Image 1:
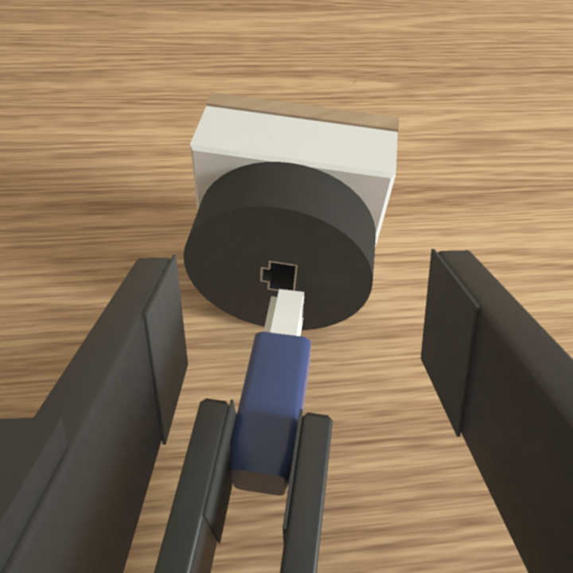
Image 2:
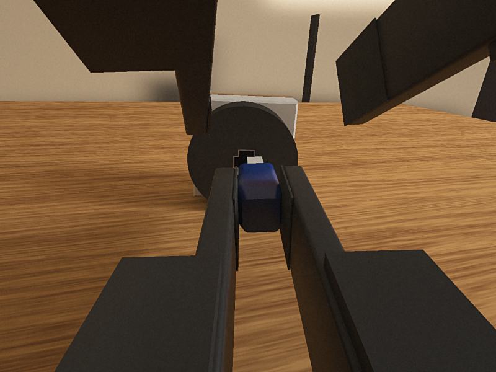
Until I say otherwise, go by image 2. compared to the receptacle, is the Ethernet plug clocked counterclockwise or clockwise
counterclockwise
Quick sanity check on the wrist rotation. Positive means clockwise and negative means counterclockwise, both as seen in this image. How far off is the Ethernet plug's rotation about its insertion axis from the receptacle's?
-3°
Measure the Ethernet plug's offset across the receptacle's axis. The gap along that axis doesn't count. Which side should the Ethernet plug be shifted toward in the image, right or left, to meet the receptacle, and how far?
Left, 4.0 mm
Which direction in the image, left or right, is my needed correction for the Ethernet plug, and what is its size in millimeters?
Left, 4.0 mm
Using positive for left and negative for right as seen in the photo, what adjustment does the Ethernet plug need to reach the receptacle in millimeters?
+4.0 mm
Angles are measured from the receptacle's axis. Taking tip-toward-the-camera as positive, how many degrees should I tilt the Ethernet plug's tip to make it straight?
3 degrees
